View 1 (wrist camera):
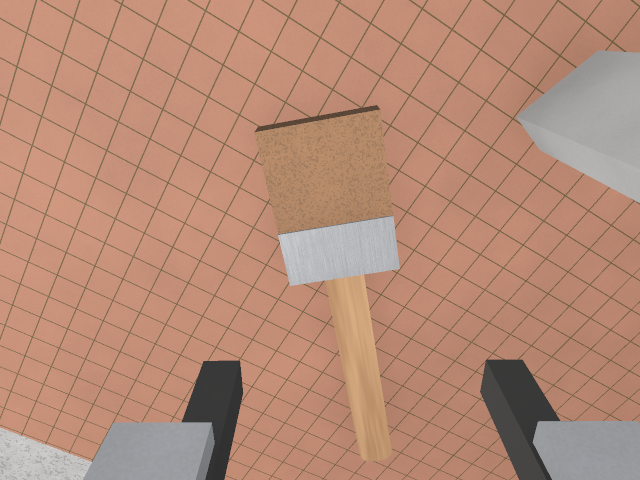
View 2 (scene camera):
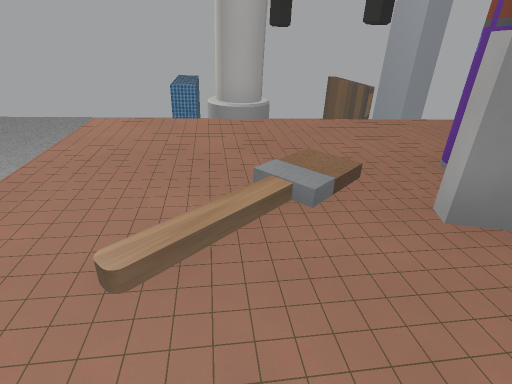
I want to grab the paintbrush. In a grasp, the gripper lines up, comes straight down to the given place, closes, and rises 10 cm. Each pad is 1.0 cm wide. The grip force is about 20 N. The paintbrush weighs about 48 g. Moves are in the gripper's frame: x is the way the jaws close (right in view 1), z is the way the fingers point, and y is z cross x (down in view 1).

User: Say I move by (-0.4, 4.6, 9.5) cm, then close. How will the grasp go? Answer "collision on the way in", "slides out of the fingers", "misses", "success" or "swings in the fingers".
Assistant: success

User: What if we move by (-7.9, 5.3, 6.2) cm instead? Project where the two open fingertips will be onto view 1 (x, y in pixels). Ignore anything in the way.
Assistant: (89, 372) and (232, 372)

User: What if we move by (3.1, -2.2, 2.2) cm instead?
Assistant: (359, 255) and (578, 254)

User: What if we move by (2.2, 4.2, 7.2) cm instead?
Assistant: (325, 335) and (464, 335)
